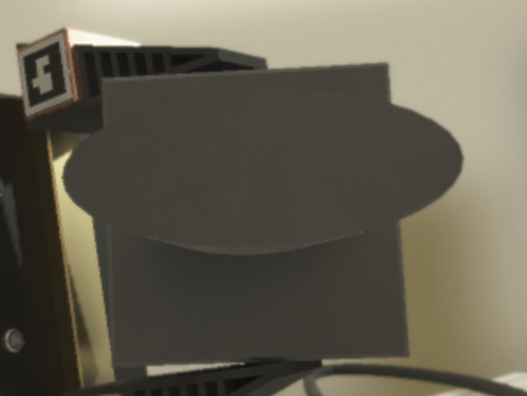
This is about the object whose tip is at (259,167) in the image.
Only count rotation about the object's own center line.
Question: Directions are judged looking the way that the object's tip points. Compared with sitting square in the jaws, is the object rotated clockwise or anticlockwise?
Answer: anticlockwise
